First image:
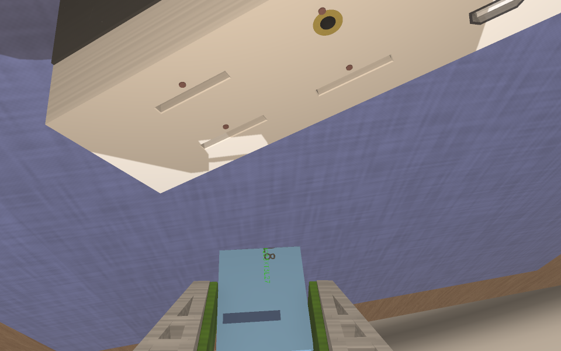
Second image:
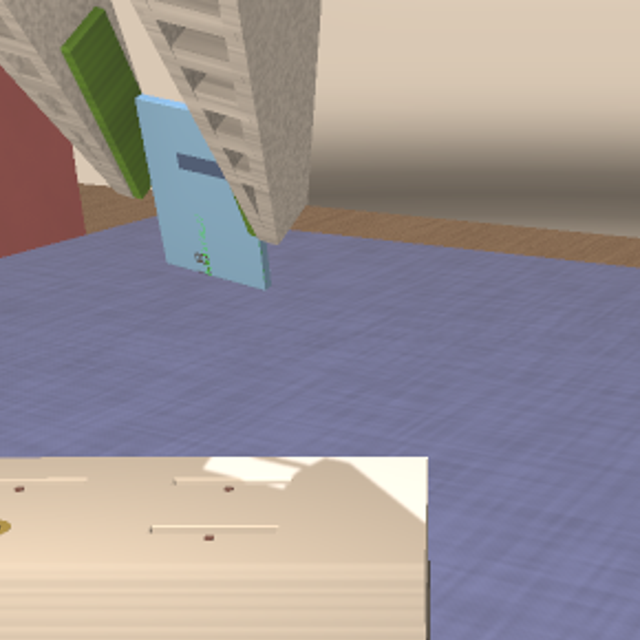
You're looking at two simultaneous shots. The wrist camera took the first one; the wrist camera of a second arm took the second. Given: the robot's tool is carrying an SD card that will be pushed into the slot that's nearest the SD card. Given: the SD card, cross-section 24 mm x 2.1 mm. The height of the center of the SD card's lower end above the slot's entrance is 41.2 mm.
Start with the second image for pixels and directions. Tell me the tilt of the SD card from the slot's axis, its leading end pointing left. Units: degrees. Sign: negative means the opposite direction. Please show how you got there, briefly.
Leading end at (218, 274)
20 mm back along its center line: (202, 174)
If it were straight, that would be at (207, 165)
The difference has a component of 6.3 px left
At about 5.42 px/mm, that's 6.3 / 5.42 = 1.2 mm
Its rear end leans asin(1.2 / 20) = 3° that way, so its leading end points right
So: -3
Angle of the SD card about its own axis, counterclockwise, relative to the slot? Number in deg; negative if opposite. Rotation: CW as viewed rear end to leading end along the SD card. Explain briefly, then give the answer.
Across its leading end, its midline runs from (170, 261) to (268, 288)
Matched to the slot, that would run from (158, 275) to (278, 274)
So it's rolled about 29° clockwise
So: -29
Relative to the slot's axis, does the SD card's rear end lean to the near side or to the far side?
near side
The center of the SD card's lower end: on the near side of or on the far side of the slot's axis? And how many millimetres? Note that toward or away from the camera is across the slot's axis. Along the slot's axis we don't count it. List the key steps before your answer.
The second image: leading end at (218, 274), slot at (232, 481)
The first image: leading end at (259, 250), slot at (232, 133)
Let g be the gap along the axis, d the offset away from the second image's camera, and s the offset to the right in the second image
s ≈ 1.4 mm
In the second image it looks 40.4 mm out along the axis: 0.92 g + 0.38 d = 40.4
In the first image it looks 2.4 mm across the axis (right is positive): 0.59 d - 0.81 s = 2.4
Solving: g = 41.4 mm, d = 6.0 mm
So: far side, 6.0 mm
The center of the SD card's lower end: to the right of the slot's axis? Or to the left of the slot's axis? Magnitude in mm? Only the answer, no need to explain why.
right, 1.4 mm
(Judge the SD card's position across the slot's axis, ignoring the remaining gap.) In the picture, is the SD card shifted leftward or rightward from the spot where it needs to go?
It's shifted rightward.
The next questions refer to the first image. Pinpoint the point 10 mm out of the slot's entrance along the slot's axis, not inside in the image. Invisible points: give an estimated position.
(236, 156)
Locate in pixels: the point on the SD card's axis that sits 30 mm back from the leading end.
(264, 347)
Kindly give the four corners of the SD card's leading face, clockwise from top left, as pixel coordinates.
(219, 249), (299, 245), (299, 250), (220, 254)
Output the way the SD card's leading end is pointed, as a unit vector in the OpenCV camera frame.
[-0.08, -0.68, 0.72]
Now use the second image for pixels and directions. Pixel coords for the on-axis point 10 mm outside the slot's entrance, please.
(227, 436)
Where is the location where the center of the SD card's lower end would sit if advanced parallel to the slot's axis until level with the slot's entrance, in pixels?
(237, 470)
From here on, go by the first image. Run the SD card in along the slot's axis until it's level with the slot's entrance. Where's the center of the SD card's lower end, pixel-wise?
(241, 142)
